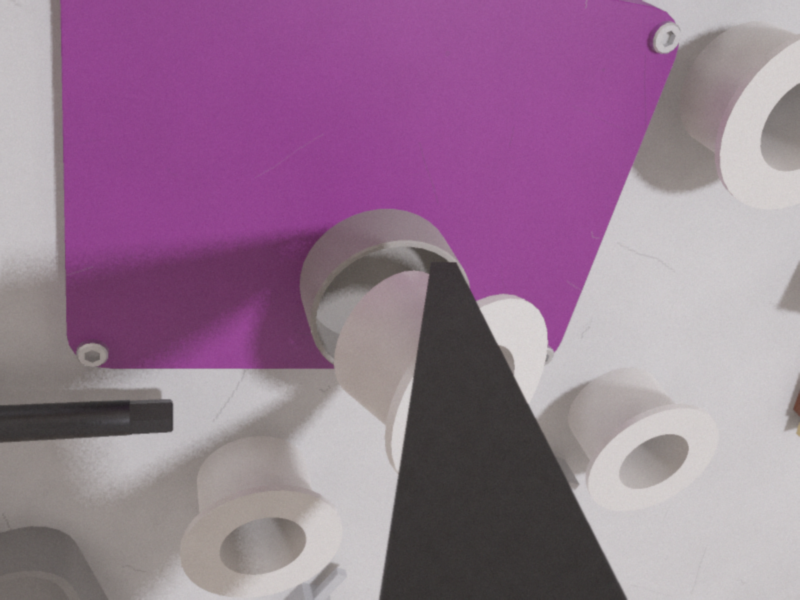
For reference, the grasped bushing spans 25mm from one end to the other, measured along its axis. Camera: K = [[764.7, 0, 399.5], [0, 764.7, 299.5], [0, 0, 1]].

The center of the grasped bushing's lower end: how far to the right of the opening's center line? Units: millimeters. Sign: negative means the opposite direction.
-2.1
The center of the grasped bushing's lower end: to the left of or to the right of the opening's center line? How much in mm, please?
2.1 mm left
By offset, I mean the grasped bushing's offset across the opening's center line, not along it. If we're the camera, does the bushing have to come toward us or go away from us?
away from us
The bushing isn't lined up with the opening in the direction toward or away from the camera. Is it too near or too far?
Too near
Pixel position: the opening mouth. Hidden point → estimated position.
[392, 313]
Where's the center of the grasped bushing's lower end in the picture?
[392, 336]
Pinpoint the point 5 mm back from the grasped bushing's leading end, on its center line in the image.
[407, 347]
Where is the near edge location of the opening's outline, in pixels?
[367, 254]
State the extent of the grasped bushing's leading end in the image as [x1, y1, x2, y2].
[334, 270, 445, 398]
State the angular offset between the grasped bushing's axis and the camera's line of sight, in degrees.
52
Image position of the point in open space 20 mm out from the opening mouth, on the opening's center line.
[417, 369]
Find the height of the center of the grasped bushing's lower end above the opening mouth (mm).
8.4
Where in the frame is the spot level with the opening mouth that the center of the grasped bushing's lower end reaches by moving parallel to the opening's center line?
[383, 314]
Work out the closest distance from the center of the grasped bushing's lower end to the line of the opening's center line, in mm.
2.2
